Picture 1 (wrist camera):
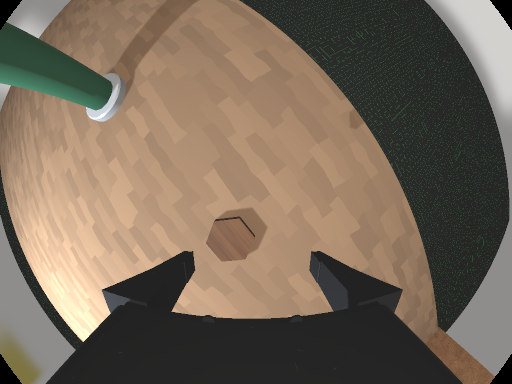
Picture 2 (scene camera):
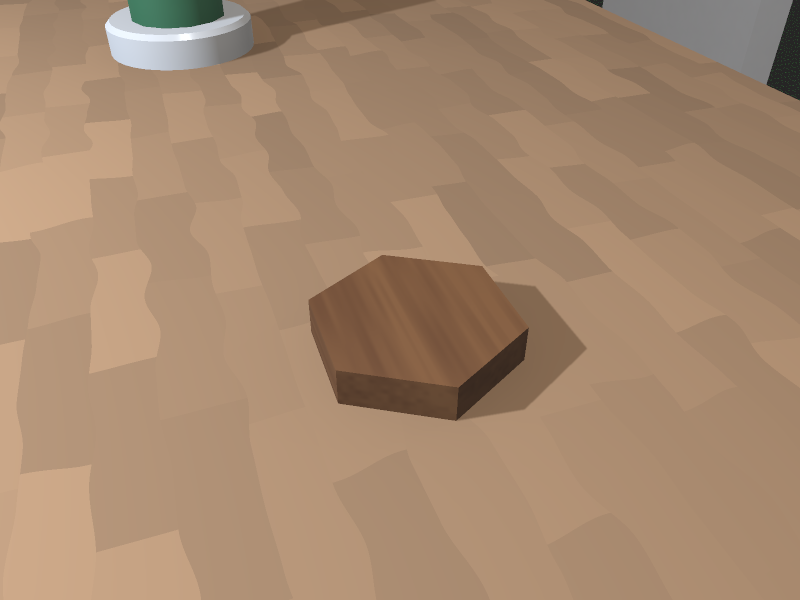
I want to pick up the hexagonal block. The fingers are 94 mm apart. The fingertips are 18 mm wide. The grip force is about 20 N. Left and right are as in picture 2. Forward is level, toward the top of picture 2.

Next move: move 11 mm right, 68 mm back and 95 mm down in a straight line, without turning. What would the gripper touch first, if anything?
Nothing
